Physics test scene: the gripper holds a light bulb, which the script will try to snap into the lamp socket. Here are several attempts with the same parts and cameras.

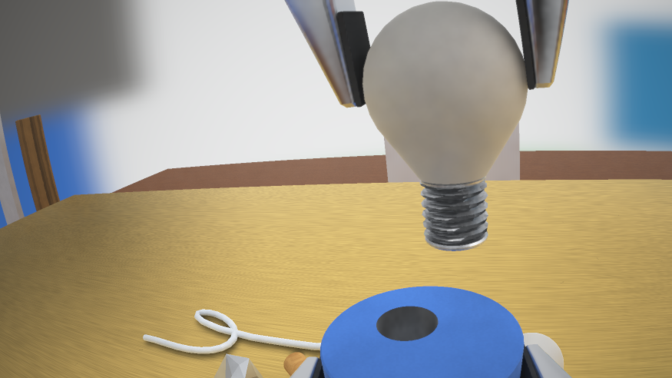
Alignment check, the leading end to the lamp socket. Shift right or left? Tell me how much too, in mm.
left, 14.6 mm
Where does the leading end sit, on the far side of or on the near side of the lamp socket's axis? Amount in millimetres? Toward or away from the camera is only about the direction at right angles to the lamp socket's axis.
near side, 3.3 mm
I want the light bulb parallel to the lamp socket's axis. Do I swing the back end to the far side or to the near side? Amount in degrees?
0 degrees
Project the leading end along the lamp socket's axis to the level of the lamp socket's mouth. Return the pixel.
(457, 326)
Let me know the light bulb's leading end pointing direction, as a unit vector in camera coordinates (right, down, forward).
[0.12, 0.95, 0.30]

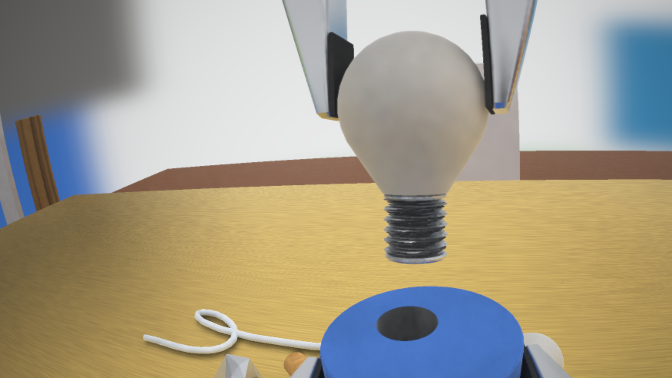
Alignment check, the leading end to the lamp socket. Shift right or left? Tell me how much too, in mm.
left, 3.6 mm
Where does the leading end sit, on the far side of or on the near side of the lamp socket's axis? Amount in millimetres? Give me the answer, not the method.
near side, 3.3 mm
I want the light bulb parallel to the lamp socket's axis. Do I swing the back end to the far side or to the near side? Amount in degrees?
near side, 12 degrees
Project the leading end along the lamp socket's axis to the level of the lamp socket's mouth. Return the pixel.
(419, 328)
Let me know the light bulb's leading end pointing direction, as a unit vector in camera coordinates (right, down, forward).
[0.03, 0.99, 0.11]

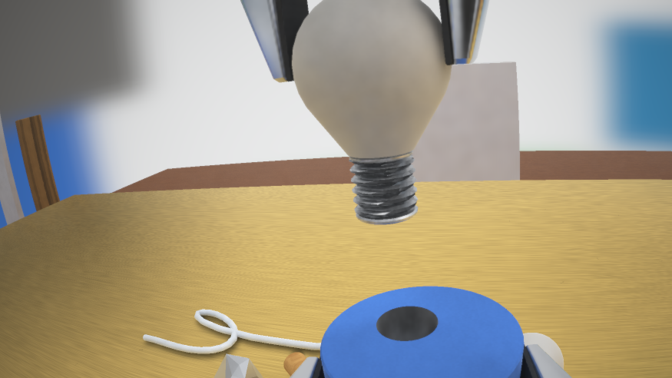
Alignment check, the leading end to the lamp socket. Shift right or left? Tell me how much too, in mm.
right, 3.2 mm
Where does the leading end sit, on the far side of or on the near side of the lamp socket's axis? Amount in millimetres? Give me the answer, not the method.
far side, 0.7 mm
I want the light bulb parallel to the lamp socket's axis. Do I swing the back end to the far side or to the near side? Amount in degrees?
0 degrees
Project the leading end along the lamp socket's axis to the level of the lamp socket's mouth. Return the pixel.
(396, 322)
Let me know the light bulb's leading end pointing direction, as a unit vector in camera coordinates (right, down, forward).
[0.11, 0.94, 0.31]

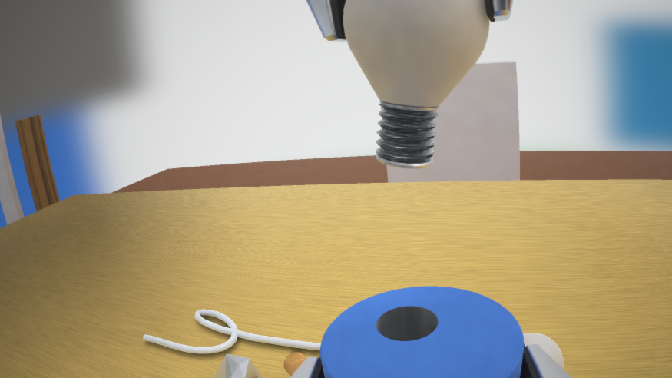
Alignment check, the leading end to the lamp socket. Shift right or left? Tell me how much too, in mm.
left, 2.6 mm
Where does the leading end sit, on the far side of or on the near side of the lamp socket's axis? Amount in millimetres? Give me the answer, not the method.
far side, 13.2 mm
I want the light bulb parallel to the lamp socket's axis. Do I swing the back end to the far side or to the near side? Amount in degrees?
far side, 3 degrees
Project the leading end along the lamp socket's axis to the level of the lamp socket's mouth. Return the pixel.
(414, 299)
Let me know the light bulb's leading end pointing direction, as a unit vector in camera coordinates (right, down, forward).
[-0.07, 0.92, 0.38]

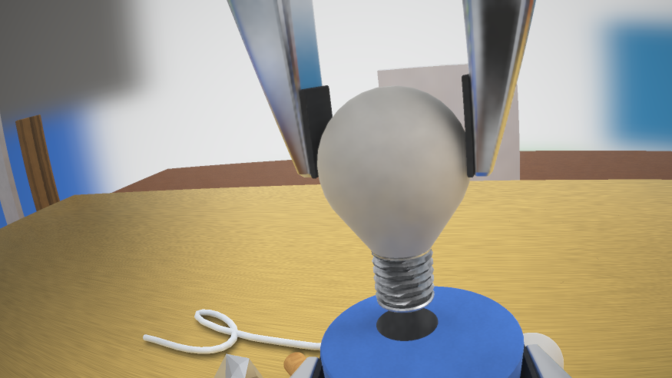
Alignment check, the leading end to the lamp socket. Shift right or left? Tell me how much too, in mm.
0.0 mm
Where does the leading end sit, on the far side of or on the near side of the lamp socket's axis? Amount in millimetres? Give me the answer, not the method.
0.0 mm
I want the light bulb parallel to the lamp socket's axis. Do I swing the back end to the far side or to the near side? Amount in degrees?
0 degrees
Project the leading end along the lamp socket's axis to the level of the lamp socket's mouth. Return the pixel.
(407, 322)
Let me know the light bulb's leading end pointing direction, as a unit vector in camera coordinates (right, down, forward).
[0.11, 0.94, 0.31]

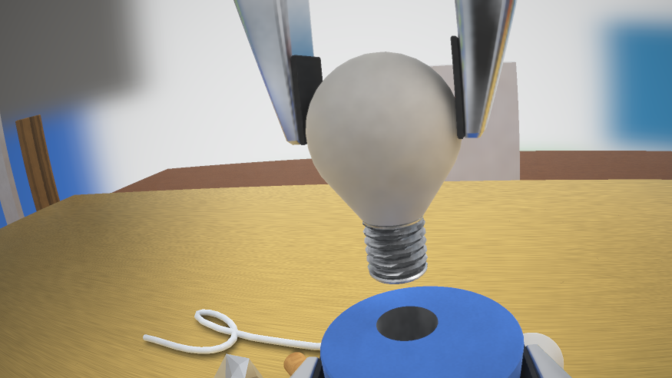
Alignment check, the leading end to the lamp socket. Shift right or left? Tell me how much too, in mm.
right, 1.4 mm
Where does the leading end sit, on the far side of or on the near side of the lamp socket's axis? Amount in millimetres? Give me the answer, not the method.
far side, 1.1 mm
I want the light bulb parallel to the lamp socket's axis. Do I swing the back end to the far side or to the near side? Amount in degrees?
far side, 1 degree
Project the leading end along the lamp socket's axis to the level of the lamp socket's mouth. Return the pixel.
(402, 320)
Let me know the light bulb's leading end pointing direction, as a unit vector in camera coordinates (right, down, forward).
[0.12, 0.94, 0.32]

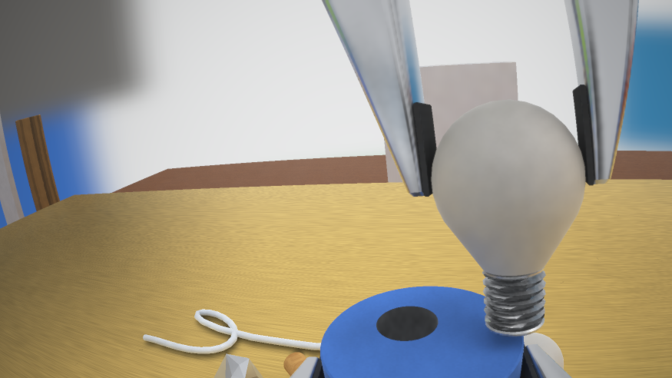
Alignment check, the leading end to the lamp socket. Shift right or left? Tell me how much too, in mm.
left, 30.7 mm
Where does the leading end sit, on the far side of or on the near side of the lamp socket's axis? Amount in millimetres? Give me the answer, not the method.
near side, 7.1 mm
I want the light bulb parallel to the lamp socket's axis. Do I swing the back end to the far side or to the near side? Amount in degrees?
near side, 9 degrees
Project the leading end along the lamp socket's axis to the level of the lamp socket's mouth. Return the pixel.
(513, 335)
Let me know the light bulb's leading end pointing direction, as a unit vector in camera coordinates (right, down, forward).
[0.13, 0.98, 0.15]

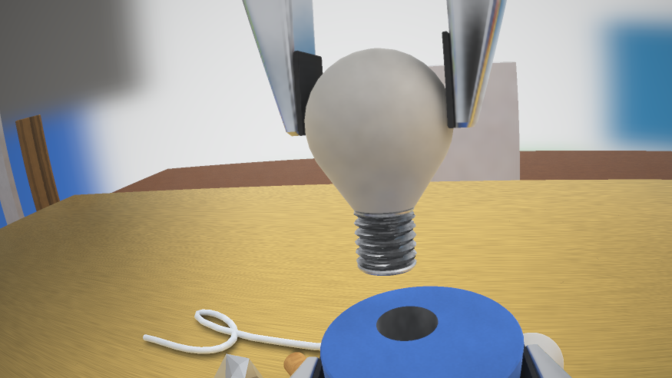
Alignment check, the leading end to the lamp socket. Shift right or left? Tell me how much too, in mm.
right, 4.4 mm
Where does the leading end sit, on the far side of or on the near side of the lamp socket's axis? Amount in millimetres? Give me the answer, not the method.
far side, 1.3 mm
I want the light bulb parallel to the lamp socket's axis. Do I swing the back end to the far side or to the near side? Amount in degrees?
near side, 7 degrees
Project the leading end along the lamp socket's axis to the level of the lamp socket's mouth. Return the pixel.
(392, 321)
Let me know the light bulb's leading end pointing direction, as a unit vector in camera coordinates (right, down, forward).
[0.06, 0.98, 0.20]
